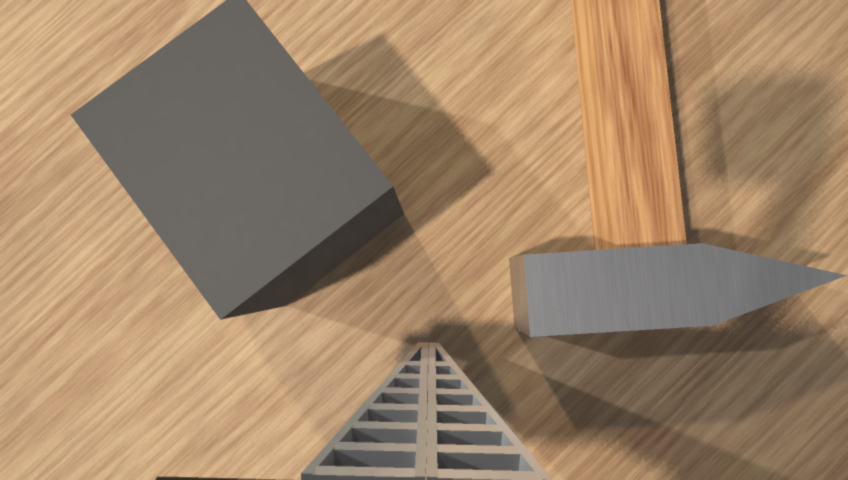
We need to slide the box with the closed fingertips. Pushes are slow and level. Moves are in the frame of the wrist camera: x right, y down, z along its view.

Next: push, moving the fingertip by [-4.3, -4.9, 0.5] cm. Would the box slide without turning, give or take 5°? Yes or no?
Yes

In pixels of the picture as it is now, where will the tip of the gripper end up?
[310, 216]
